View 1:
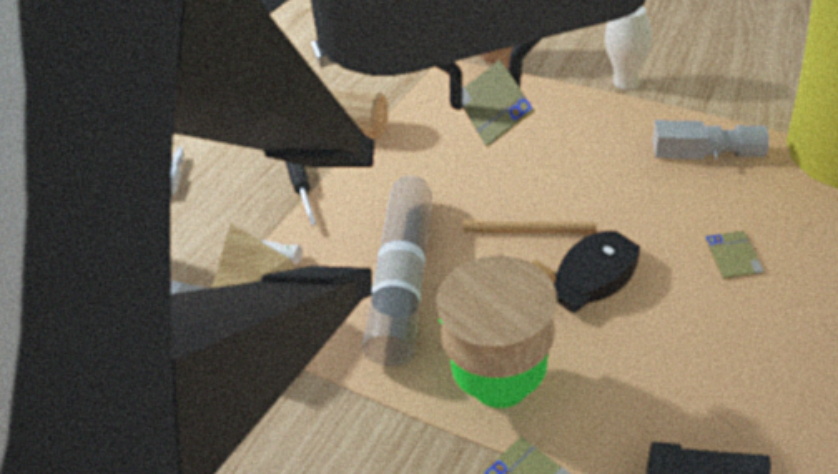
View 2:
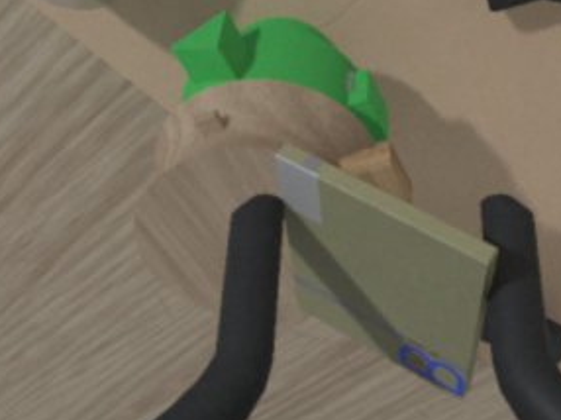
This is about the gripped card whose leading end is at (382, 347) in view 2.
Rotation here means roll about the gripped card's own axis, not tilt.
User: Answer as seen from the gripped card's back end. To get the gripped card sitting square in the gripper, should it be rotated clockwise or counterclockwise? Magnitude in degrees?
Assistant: counterclockwise, 32.0°
